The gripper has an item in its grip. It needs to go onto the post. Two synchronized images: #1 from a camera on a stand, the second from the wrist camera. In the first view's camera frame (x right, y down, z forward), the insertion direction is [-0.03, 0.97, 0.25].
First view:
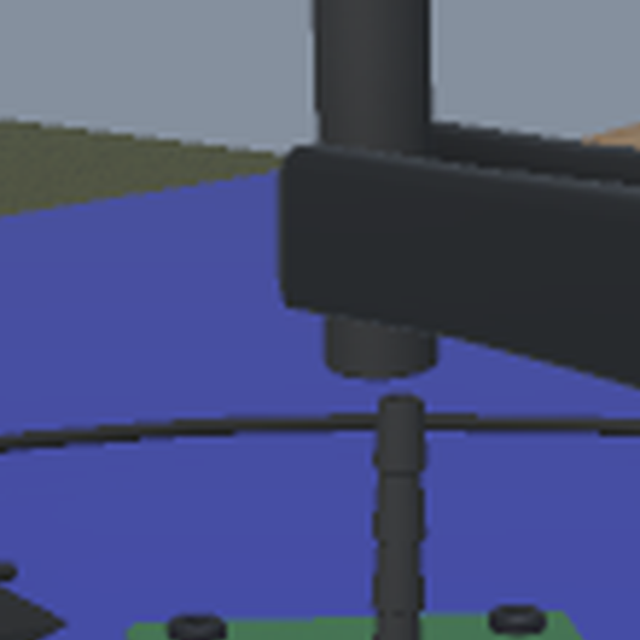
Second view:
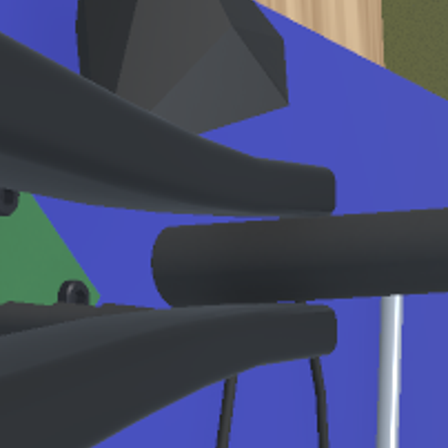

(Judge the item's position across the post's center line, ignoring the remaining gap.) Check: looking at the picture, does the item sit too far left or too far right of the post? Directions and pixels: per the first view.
Too far left

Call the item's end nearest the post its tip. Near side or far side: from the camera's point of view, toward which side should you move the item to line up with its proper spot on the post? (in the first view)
Far side

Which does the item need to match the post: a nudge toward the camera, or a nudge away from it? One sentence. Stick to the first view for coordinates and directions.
It needs a nudge away from the camera.

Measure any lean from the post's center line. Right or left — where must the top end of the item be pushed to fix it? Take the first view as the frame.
It must be pushed to the right.

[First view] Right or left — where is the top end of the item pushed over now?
It is pushed over to the left.

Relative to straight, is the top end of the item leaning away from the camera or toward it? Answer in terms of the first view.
It leans 3 degrees toward the camera.
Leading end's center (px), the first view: (381, 365)
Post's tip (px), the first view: (401, 398)
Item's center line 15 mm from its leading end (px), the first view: (376, 180)
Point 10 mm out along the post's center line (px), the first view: (403, 277)
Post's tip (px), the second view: (153, 323)
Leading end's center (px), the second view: (173, 267)
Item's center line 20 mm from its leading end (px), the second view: (344, 256)
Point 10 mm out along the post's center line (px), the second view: (236, 325)
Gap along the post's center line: 4 mm
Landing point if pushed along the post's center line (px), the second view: (136, 266)
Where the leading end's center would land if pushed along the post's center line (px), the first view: (381, 417)
